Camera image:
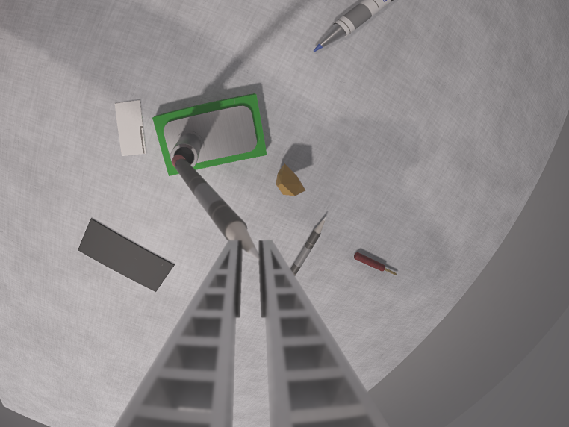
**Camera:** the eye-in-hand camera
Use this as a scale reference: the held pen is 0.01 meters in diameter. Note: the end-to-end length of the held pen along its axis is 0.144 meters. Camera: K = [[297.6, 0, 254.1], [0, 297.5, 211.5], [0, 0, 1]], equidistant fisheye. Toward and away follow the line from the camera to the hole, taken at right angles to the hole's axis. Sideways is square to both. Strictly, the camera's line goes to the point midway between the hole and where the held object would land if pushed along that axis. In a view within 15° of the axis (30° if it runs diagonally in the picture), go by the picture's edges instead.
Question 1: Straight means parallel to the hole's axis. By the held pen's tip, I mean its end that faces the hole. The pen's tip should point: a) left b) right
b
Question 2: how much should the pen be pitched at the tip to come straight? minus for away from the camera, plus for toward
+11°
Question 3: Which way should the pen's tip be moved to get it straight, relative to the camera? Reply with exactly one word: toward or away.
toward
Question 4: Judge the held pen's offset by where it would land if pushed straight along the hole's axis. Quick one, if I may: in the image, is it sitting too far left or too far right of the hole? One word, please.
left
